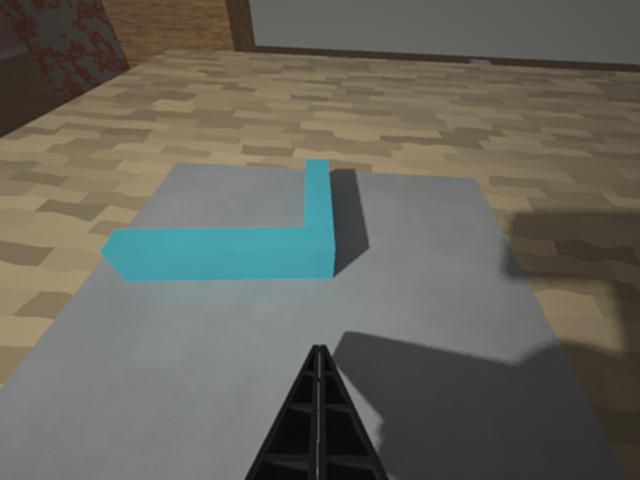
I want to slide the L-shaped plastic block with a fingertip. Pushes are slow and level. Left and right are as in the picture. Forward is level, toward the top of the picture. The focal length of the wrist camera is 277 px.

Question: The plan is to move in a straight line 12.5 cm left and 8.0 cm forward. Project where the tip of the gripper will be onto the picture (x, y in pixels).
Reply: (139, 238)

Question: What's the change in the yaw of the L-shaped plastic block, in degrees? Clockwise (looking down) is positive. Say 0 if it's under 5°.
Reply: 14
